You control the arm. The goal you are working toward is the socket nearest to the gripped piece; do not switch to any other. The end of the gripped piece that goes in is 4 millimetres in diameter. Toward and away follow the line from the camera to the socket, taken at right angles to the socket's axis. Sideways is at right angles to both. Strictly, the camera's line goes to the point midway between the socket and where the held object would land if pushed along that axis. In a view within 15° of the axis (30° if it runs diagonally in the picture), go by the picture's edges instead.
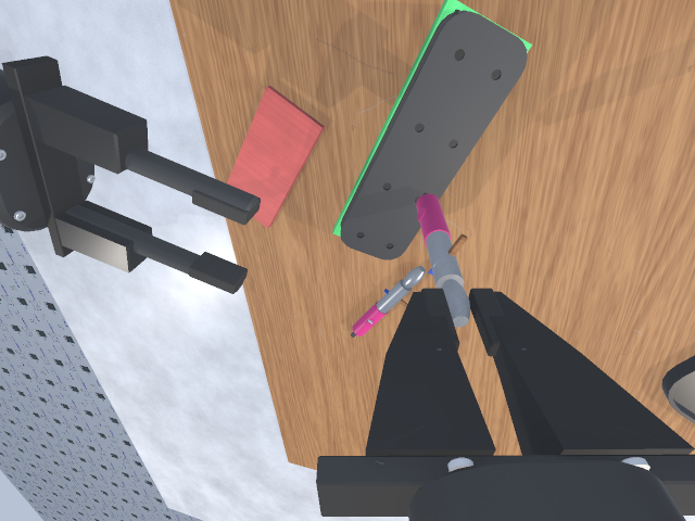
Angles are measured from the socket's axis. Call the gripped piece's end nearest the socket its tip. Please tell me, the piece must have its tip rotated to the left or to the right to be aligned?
To the left.
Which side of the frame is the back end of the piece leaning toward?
Left
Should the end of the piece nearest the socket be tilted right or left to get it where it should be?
left
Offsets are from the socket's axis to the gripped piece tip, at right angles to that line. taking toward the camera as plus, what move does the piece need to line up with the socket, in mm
-3.2 mm
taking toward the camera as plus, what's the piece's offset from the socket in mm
+3.2 mm
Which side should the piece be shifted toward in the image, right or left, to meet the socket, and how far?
Left, 4.2 mm
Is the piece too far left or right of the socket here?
right
